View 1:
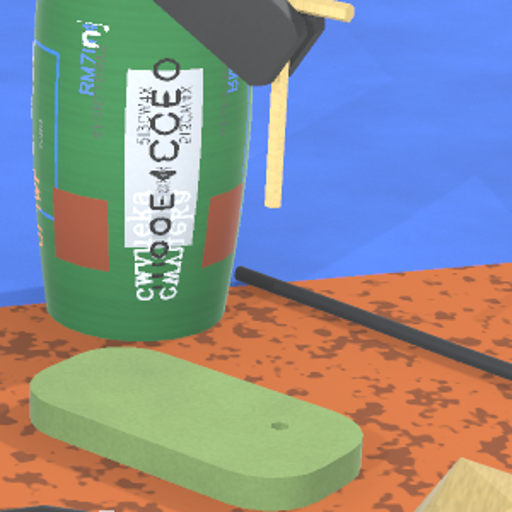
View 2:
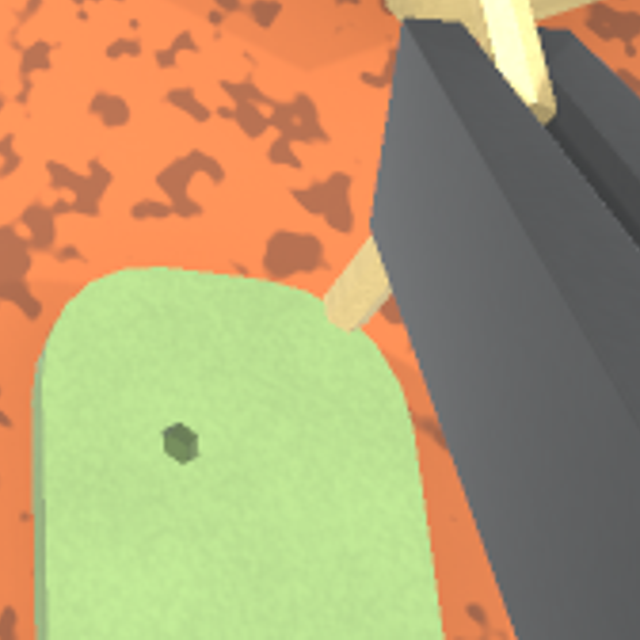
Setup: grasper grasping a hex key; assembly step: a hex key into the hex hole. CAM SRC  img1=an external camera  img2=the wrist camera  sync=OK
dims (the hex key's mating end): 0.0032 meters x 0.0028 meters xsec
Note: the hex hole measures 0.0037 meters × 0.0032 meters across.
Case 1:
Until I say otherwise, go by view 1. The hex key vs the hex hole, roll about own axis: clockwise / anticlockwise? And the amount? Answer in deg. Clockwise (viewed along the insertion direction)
Anticlockwise, 3 degrees

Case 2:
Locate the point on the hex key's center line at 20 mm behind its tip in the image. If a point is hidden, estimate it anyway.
[278, 97]

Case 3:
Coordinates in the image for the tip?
[272, 205]

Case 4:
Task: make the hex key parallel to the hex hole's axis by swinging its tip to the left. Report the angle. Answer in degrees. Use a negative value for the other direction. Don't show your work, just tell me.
0

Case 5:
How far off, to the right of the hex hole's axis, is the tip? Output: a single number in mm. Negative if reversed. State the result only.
-3.6

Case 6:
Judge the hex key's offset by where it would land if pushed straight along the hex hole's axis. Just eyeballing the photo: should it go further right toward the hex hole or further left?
It should go further right.

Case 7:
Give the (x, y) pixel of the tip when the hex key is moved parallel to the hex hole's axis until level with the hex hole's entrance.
[260, 426]

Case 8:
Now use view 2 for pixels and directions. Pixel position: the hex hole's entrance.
[180, 443]

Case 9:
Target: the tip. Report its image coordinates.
[344, 311]

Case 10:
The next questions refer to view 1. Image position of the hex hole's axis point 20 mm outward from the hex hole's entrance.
[285, 326]

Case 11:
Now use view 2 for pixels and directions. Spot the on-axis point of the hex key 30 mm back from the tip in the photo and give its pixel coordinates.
[479, 140]

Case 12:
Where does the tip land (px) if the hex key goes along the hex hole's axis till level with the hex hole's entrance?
[211, 478]

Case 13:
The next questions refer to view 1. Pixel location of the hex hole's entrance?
[279, 426]

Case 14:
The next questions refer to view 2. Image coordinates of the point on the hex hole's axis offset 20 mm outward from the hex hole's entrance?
[231, 371]

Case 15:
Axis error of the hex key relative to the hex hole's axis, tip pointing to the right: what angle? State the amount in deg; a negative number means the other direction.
0
